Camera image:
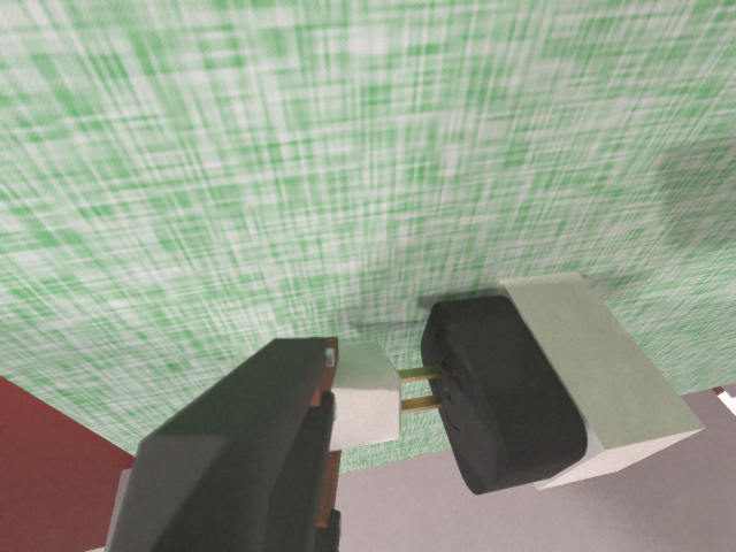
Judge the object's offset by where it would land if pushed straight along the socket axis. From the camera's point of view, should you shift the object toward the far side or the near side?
The near side

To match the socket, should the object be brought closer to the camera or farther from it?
Closer

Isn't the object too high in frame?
Yes

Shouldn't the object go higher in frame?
No

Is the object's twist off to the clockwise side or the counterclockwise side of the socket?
counterclockwise
